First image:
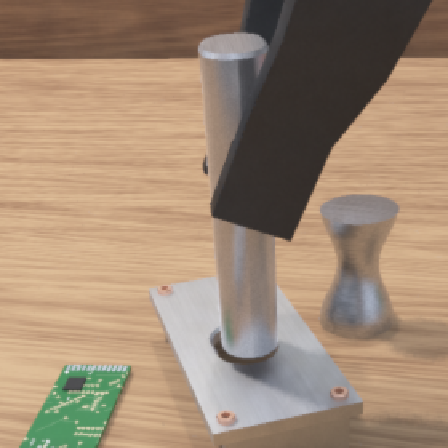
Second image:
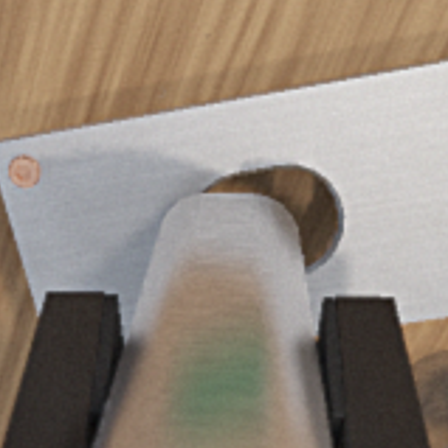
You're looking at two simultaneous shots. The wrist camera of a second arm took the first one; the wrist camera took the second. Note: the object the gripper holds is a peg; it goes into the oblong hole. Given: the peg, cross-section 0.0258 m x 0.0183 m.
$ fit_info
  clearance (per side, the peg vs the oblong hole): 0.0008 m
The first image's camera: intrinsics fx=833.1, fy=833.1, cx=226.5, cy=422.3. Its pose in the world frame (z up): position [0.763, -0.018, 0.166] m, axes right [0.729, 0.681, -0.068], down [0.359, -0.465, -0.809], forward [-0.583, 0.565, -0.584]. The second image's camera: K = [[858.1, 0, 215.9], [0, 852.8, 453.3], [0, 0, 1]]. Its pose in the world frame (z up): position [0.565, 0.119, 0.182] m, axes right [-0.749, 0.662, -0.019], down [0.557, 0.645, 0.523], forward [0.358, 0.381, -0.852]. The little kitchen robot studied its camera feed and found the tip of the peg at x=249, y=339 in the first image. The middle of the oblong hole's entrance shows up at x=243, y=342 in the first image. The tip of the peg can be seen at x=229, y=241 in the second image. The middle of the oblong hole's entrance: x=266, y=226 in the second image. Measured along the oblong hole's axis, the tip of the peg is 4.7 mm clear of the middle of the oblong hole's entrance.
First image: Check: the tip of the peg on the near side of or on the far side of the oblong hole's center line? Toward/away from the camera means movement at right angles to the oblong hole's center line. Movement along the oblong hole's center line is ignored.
near side
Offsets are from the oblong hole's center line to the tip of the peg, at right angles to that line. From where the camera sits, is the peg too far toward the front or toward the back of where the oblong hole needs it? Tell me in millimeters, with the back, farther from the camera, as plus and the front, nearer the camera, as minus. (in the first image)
-7 mm
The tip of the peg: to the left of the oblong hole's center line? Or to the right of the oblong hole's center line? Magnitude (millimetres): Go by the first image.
right, 2 mm
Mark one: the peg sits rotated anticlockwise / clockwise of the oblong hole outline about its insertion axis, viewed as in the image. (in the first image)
clockwise
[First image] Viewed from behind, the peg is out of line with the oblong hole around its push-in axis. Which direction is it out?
Clockwise
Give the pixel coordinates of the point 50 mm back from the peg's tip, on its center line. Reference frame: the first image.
x=241, y=194
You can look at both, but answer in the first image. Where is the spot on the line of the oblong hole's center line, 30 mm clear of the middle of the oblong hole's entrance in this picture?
x=238, y=260
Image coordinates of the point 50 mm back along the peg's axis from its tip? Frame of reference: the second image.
x=220, y=357
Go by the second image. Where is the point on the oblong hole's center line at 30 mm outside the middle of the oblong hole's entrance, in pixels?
x=272, y=282
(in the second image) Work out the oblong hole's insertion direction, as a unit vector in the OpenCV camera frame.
[0.02, -0.52, 0.85]
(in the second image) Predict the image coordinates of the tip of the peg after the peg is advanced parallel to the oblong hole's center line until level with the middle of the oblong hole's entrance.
x=229, y=233
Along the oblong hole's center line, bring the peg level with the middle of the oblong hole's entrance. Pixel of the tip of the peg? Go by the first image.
x=249, y=352
